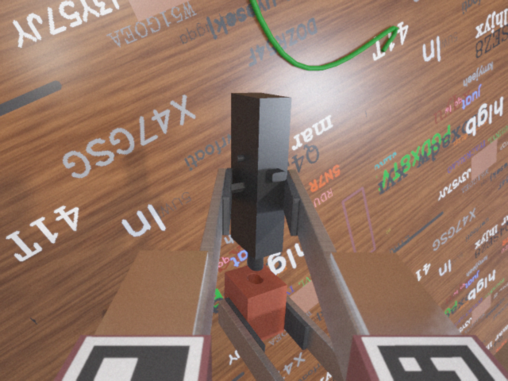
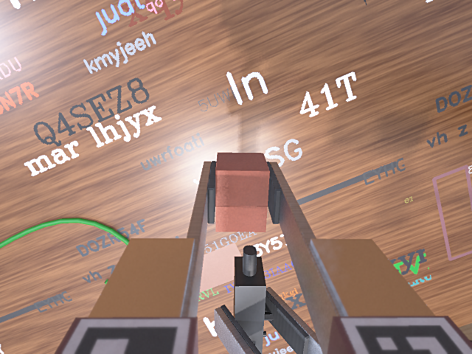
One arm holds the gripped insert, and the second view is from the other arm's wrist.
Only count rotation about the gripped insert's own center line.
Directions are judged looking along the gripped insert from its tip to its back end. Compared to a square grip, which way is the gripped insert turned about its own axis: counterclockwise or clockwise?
clockwise
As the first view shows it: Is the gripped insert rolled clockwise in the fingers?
no
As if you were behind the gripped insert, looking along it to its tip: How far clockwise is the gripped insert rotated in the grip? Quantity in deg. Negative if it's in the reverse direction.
-28.8
